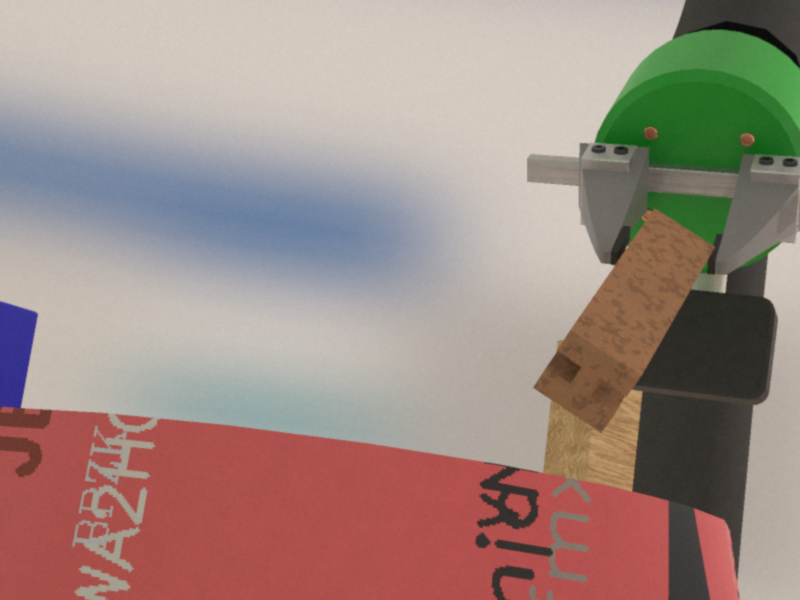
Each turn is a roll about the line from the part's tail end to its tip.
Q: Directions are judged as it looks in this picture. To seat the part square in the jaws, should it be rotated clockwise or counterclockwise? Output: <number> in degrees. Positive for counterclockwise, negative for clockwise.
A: +28
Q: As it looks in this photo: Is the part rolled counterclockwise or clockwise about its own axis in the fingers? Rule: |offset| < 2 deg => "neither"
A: clockwise
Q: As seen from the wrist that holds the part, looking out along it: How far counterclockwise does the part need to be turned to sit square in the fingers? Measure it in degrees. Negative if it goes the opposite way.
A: -28
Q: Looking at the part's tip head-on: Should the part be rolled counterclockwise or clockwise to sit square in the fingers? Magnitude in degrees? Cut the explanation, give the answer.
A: counterclockwise, 28 deg
